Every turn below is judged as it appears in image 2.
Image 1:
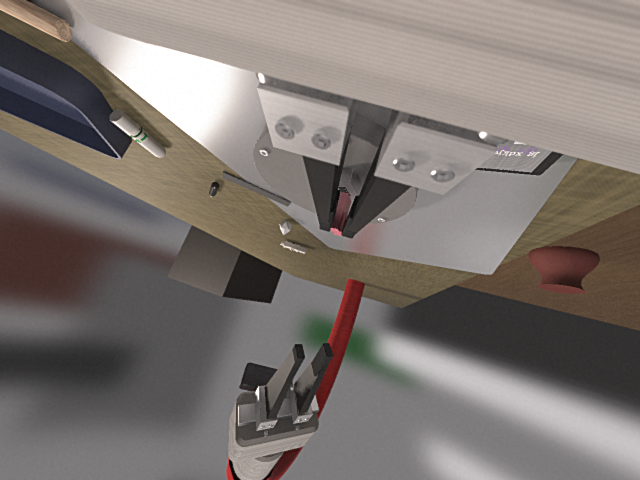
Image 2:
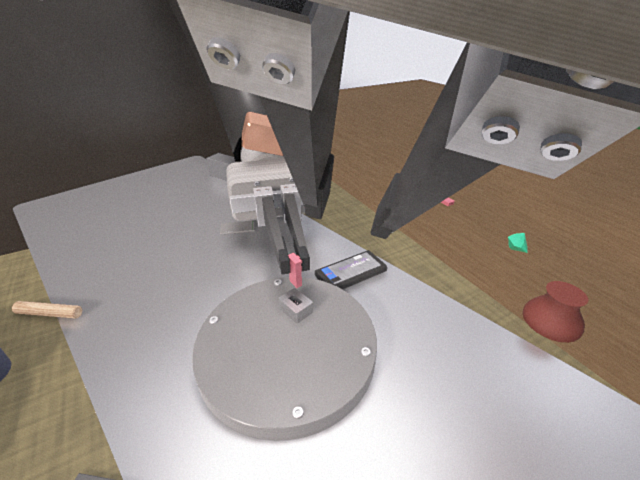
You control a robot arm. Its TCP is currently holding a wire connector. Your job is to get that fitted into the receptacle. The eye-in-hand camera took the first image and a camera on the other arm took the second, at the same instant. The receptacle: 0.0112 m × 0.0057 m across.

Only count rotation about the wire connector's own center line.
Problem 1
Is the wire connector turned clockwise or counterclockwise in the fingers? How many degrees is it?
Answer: Counterclockwise, 21 degrees
